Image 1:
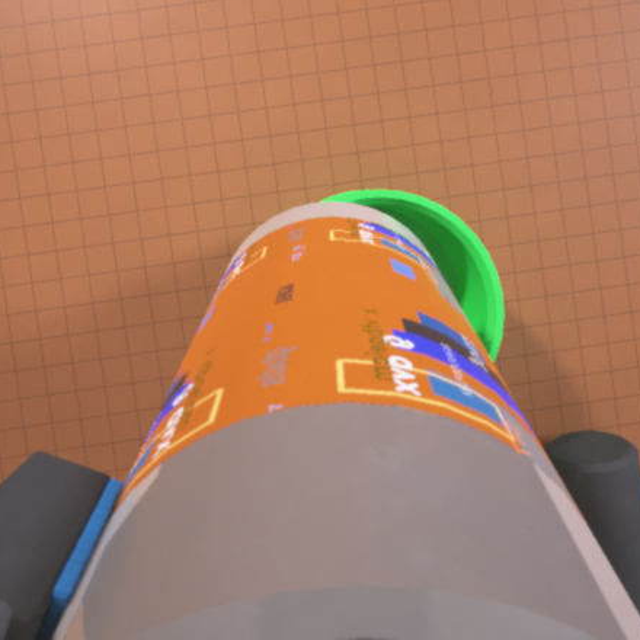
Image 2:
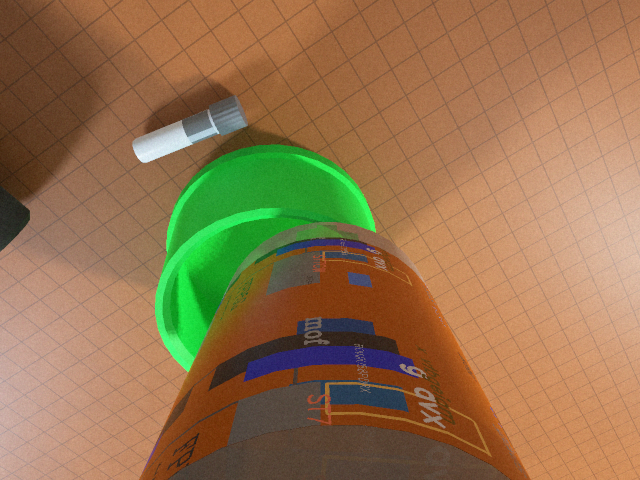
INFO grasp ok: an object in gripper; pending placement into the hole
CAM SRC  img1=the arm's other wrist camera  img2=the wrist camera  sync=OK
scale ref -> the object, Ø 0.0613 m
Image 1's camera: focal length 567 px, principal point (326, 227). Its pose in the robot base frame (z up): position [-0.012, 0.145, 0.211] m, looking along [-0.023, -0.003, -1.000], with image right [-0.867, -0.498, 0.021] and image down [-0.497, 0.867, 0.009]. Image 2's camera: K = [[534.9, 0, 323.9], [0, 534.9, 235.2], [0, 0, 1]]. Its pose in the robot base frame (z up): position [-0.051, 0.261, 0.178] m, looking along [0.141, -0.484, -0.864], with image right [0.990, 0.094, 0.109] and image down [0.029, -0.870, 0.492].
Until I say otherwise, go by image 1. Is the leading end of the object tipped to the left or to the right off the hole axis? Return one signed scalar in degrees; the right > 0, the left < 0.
1
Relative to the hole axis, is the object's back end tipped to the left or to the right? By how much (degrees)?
1° left
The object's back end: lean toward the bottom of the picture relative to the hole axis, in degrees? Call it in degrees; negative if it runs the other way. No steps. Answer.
15
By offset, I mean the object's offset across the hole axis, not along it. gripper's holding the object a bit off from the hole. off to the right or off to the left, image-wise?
to the left
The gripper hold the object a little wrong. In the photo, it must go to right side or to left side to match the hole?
Right side
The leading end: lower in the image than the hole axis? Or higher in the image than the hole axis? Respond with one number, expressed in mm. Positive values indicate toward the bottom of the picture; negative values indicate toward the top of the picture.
-3.4
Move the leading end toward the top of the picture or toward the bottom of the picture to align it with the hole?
Down
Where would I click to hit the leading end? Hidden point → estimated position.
(331, 307)
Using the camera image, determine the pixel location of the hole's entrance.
(380, 314)
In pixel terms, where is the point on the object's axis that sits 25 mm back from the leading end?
(333, 350)
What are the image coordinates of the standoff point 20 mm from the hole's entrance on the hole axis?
(389, 326)
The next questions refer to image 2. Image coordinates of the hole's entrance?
(277, 313)
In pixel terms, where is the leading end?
(327, 320)
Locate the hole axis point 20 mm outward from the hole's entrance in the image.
(279, 357)
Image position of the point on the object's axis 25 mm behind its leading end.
(328, 362)
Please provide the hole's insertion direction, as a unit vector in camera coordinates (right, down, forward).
[-0.11, -0.49, 0.86]
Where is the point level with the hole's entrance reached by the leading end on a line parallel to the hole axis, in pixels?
(323, 302)
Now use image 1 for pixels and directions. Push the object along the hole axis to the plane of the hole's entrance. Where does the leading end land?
(330, 303)
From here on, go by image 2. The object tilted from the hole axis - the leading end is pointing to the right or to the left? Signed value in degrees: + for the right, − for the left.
5
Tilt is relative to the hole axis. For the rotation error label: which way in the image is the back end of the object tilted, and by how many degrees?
Left, 5°
